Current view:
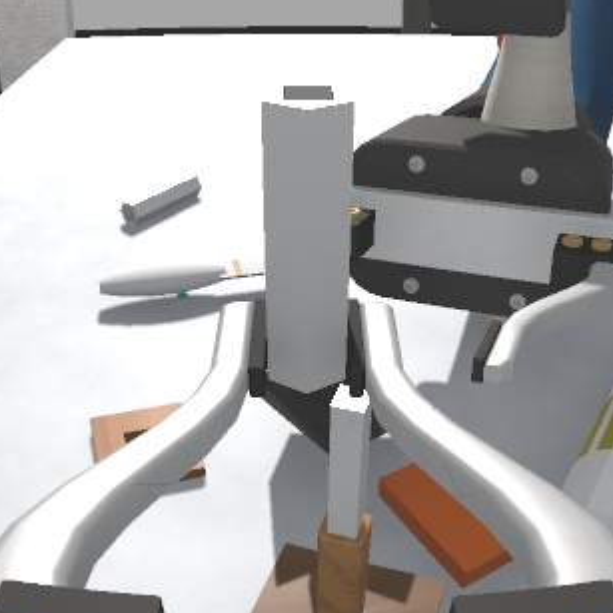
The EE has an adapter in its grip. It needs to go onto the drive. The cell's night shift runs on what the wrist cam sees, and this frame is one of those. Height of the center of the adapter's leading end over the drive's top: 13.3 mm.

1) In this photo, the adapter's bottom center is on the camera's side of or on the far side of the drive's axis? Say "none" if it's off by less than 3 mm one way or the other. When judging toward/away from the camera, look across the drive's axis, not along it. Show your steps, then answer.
Bottom at (306, 367), drive at (352, 398)
Gap along the axis ≈ 13.3 mm
Pushed straight on, it lands at (306, 426)
Its miss has a component of 29.3 px towards the camera
Scale that way ≈ 3.73 px/mm
Offset = 29.3 / 3.73 = 7.9 mm
Final answer: camera's side

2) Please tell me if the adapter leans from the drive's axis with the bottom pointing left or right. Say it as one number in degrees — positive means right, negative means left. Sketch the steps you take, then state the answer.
Bottom at (306, 367)
30 mm back along its center line: (307, 201)
If it were straight, that would be at (307, 201)
The difference has a component of 0.4 px right
At about 7.01 px/mm, that's 0.4 / 7.01 = 0.1 mm
Its top leans asin(0.1 / 30) = 0° that way
Final answer: 0

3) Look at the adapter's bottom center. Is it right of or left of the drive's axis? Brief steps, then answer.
Bottom at (306, 367), drive at (352, 398)
Gap along the axis ≈ 13.3 mm
Pushed straight on, it lands at (306, 426)
Its miss has a component of 44.6 px left
Scale that way ≈ 5.68 px/mm
Offset = 44.6 / 5.68 = 7.9 mm
Final answer: left

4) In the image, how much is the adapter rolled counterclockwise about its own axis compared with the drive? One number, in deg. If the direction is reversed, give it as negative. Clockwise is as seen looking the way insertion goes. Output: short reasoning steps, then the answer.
Across its bottom, its midline runs from (269, 366) to (344, 367)
Matched to the drive, that would run from (271, 359) to (342, 374)
So it's rolled about 19° counterclockwise
Final answer: +19

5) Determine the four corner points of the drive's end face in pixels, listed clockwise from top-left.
(340, 384), (373, 390), (364, 412), (329, 405)

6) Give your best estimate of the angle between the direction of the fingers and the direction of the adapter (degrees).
90 degrees

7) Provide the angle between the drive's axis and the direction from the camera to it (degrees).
49 degrees

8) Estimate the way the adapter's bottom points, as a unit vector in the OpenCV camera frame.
[0.00, 0.92, 0.39]

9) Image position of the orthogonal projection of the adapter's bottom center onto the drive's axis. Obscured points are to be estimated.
(354, 339)
